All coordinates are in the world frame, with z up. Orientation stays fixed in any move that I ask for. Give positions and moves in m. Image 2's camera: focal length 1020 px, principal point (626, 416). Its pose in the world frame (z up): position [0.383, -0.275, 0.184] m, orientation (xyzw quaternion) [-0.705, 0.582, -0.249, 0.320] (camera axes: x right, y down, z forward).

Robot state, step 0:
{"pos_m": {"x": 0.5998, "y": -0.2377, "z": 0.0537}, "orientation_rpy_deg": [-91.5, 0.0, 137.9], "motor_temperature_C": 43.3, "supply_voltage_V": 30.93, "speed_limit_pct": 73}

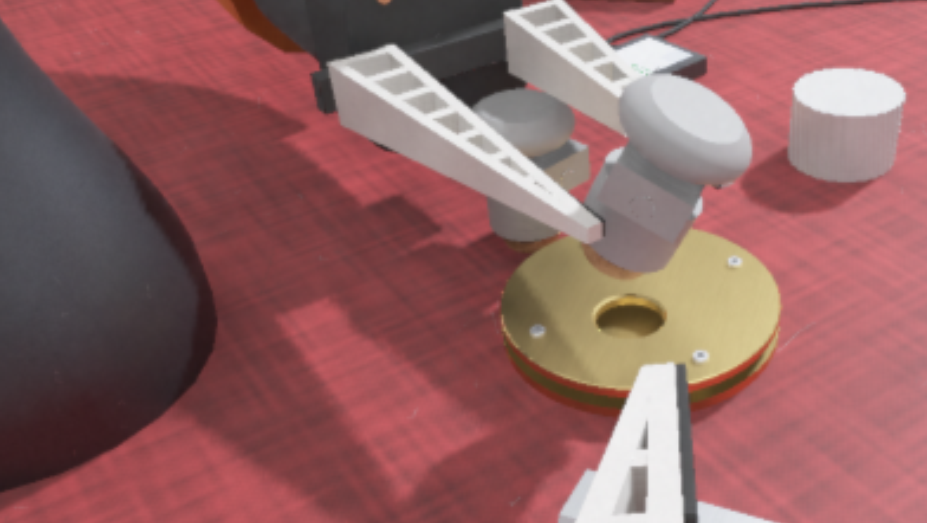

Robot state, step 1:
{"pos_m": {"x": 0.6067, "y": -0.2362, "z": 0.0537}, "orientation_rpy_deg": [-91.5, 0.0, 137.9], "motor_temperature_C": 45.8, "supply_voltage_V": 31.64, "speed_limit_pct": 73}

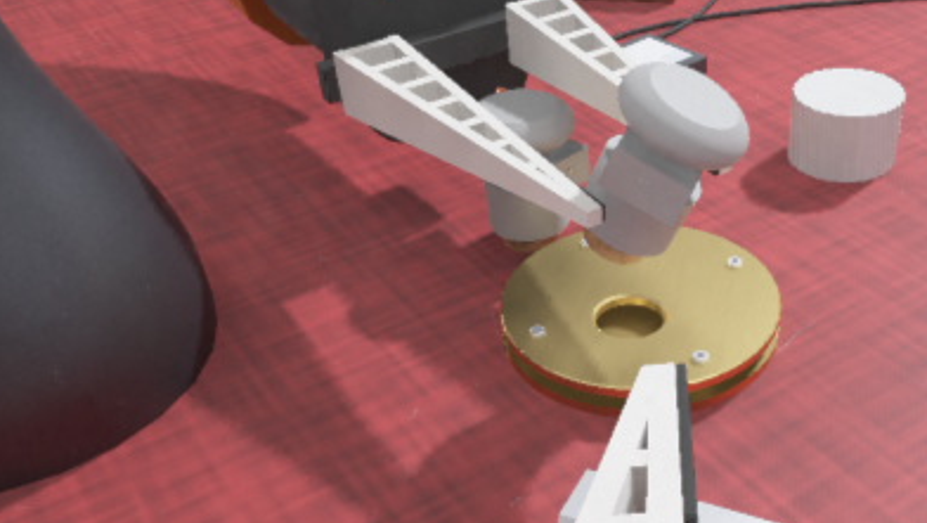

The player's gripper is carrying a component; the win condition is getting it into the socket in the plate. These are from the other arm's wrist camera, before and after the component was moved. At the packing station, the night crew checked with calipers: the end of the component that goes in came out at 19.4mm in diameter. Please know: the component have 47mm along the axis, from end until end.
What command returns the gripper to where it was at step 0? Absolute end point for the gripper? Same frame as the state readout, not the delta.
{"x": 0.5998, "y": -0.2377, "z": 0.0537}
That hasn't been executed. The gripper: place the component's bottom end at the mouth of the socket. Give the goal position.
{"x": 0.6104, "y": -0.2394, "z": 0.0272}
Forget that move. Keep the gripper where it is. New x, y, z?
{"x": 0.6067, "y": -0.2362, "z": 0.0537}
